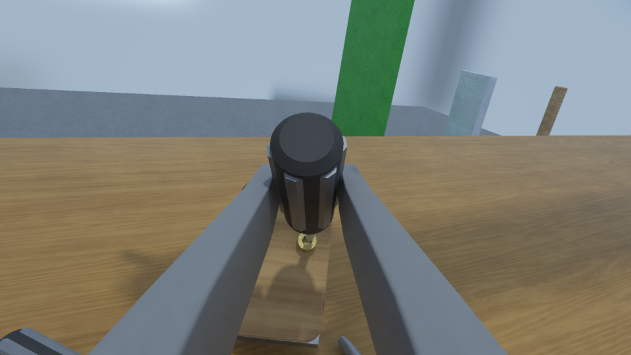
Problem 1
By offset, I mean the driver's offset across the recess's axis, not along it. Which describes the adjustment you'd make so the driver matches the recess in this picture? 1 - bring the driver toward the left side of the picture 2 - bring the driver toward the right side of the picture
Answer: 1
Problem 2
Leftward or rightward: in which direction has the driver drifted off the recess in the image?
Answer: Rightward
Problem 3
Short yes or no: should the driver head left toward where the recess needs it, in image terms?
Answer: Yes
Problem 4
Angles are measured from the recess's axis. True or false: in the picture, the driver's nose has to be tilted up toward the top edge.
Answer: True
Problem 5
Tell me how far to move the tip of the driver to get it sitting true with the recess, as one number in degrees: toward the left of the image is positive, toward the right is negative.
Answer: 6°
